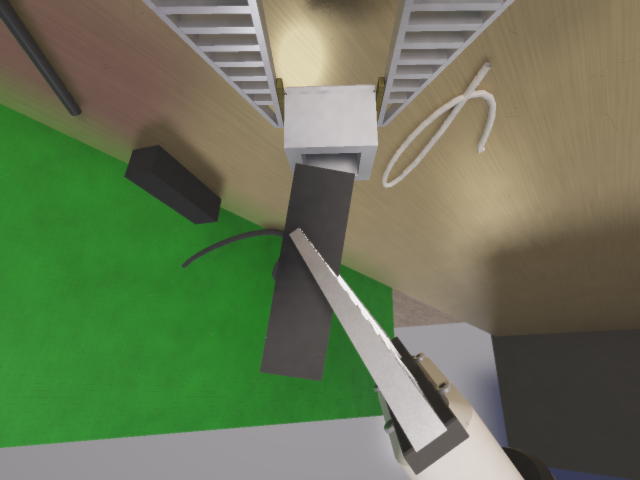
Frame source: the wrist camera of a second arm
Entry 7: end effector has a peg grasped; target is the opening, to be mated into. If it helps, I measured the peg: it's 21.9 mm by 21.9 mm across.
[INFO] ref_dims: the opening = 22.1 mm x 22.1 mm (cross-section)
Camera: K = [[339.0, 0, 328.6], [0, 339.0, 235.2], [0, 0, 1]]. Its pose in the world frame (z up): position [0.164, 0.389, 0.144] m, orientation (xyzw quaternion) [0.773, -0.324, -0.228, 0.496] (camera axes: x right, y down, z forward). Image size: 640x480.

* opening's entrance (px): (331,165)
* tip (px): (324,175)
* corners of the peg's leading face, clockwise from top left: (295,163), (355,173), (348,185), (297,176)
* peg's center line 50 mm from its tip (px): (303,301)
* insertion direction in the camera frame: [-0.02, -0.98, 0.21]
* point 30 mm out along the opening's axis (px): (333,240)
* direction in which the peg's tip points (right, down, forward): [0.16, -0.99, 0.06]
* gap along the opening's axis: 4 mm
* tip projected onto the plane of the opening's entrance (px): (324,165)
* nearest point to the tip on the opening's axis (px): (331,175)
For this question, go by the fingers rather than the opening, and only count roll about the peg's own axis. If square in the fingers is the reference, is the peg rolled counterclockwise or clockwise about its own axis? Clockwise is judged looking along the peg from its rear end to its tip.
clockwise
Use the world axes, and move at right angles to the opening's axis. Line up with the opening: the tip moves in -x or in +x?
+x
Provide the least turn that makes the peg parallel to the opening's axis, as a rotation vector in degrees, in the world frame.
[2, 13, 3]
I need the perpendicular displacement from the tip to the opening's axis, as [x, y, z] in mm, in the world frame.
[2.0, -2.2, -0.2]
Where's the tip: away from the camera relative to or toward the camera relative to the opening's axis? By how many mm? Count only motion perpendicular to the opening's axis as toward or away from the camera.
0 mm
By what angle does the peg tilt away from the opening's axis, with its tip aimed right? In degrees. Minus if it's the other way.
10
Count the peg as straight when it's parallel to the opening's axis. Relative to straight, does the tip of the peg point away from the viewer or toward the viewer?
toward
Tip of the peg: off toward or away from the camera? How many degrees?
Toward, 8°
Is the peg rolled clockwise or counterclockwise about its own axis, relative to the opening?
clockwise
